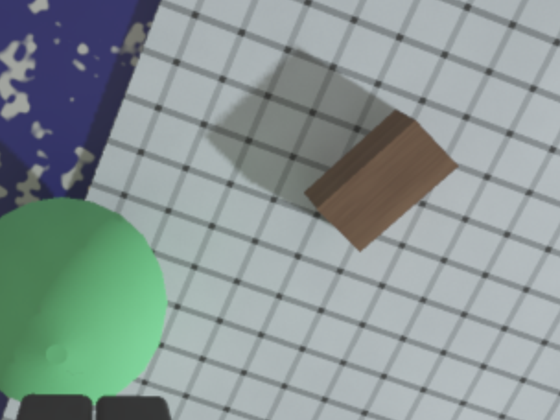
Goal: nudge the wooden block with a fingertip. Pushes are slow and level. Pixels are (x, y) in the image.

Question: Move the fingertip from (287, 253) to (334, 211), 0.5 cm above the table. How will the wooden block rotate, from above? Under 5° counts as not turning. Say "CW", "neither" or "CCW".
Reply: neither
